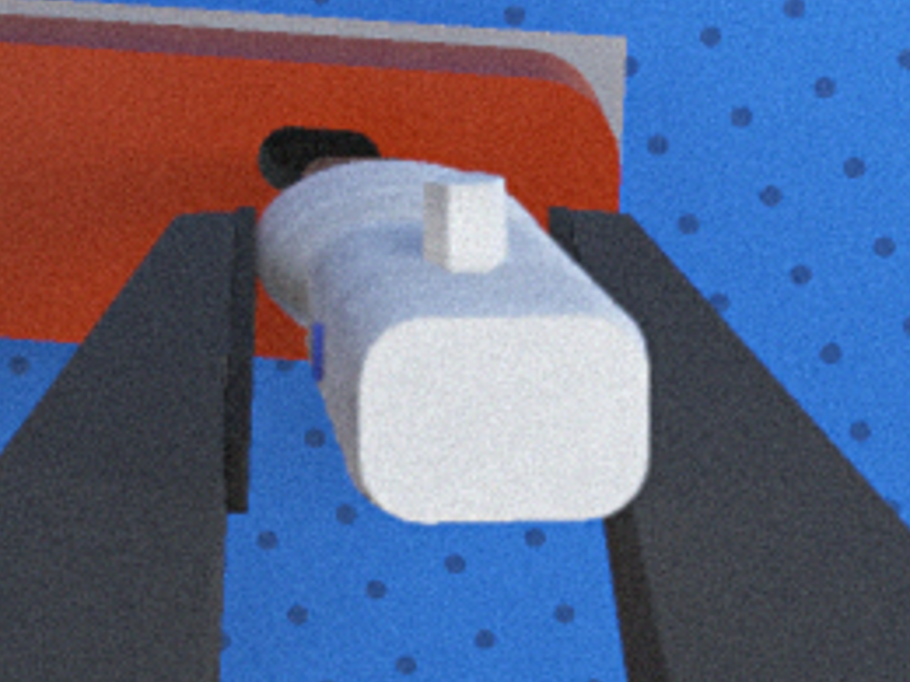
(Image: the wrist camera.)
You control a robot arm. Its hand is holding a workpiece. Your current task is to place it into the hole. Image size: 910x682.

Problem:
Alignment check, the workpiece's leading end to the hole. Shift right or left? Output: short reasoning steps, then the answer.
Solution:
Tip at (358, 187), hole at (319, 161)
Gap along the axis ≈ 11.1 mm
Pushed straight in, it lands at (361, 164)
Its miss has a component of 42.2 px right
Scale that way ≈ 9.87 px/mm
Offset = 42.2 / 9.87 = 4.3 mm
Final answer: Left

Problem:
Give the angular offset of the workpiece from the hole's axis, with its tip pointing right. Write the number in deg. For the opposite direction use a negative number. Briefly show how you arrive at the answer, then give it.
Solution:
Tip at (358, 187)
50 mm back along its center line: (435, 309)
If it were straight, that would be at (336, 334)
The difference has a component of 98.7 px right
At about 13.69 px/mm, that's 98.7 / 13.69 = 7.2 mm
Its back end leans asin(7.2 / 50) = 8° that way, so its tip points left
Final answer: -8

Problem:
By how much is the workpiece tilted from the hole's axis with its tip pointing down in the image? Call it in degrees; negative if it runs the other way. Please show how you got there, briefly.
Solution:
Tip at (358, 187)
50 mm back along its center line: (435, 309)
If it were straight, that would be at (336, 334)
The difference has a component of 24.8 px up in the image
At about 13.88 px/mm, that's 24.8 / 13.88 = 1.8 mm
Its back end leans asin(1.8 / 50) = 2° that way, so its tip points down in the image
Final answer: 2

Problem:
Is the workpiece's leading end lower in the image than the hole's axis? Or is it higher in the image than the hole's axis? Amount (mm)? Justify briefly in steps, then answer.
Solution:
Tip at (358, 187), hole at (319, 161)
Gap along the axis ≈ 11.1 mm
Pushed straight in, it lands at (361, 164)
Its miss has a component of 2.3 px down in the image
Scale that way ≈ 9.99 px/mm
Offset = 2.3 / 9.99 = 0.2 mm
Final answer: Lower, 0.2 mm

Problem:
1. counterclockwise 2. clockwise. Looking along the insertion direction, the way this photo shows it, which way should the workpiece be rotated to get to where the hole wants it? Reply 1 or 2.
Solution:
2

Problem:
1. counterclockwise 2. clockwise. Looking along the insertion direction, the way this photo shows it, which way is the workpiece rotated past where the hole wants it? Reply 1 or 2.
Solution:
1

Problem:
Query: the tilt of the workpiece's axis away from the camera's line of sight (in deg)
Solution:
12°

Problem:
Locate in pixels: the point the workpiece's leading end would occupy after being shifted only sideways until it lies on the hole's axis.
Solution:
(314, 184)
